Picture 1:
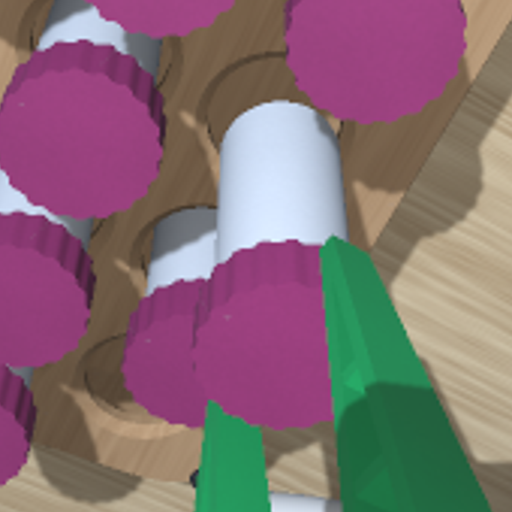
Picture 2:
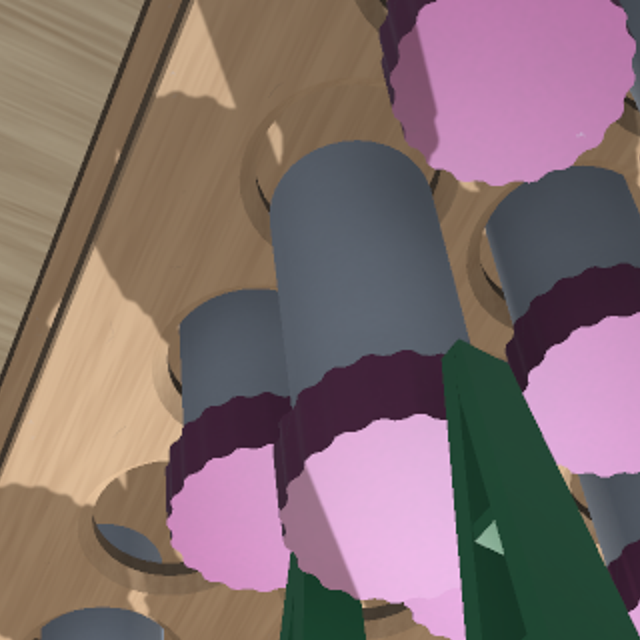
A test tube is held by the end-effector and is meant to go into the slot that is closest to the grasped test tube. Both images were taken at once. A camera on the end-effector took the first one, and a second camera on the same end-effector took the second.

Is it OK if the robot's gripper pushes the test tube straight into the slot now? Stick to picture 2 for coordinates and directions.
Yes. It's lined up and straight, so slide it straight in.
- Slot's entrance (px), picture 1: [275, 127]
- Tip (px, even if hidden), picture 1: [280, 152]
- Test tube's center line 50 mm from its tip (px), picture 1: [285, 352]
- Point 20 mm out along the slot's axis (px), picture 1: [276, 192]
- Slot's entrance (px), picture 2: [350, 177]
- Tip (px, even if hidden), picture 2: [350, 208]
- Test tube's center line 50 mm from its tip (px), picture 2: [405, 503]
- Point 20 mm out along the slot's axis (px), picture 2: [369, 275]
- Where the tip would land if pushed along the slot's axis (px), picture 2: [344, 174]
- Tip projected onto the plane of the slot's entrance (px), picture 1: [279, 130]

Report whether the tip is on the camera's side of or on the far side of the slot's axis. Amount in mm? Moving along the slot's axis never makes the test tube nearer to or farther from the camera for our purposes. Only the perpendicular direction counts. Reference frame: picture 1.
Far side, 1 mm
